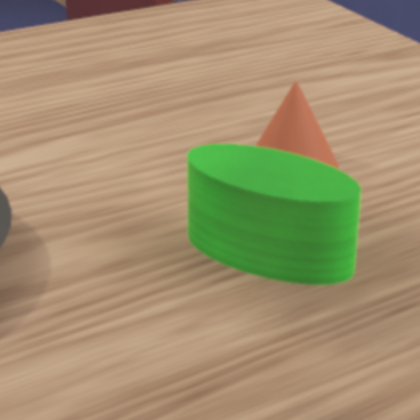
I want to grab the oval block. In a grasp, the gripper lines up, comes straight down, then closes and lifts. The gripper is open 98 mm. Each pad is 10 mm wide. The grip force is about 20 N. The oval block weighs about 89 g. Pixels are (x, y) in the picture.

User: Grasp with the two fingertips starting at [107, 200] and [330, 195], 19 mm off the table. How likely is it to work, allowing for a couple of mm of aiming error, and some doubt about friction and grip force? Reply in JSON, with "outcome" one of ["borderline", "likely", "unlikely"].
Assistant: {"outcome": "unlikely"}
